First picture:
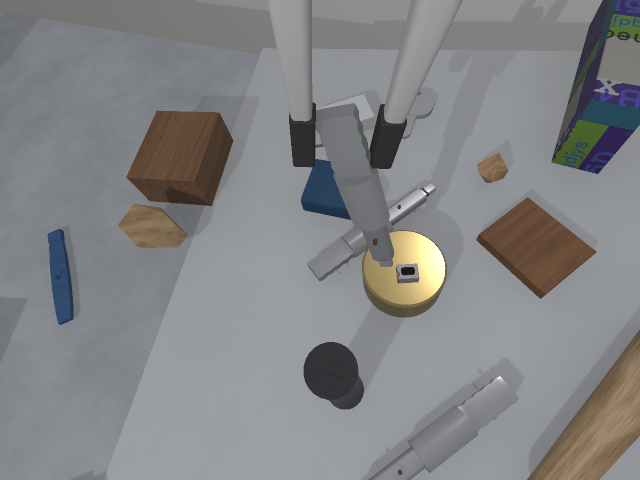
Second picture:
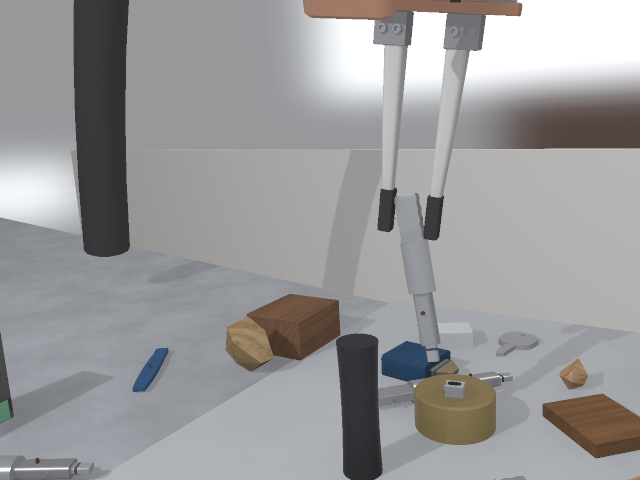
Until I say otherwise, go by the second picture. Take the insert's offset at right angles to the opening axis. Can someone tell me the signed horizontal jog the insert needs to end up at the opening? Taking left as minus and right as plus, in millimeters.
+11 mm

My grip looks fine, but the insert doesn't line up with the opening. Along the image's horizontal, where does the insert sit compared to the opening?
To the left of it.

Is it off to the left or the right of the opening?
left

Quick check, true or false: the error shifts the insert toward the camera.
False

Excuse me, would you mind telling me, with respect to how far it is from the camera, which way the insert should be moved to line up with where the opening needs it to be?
Nearer the camera

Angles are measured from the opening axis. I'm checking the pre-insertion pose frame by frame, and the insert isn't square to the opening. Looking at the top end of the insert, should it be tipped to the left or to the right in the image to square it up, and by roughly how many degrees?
To the right, about 8°

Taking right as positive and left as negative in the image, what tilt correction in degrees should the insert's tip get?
-8°

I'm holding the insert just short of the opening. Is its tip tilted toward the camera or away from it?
Toward the camera.

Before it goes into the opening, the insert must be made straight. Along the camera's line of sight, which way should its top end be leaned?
Toward the camera

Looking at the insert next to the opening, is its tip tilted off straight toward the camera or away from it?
Its tip is tilted off toward the camera.
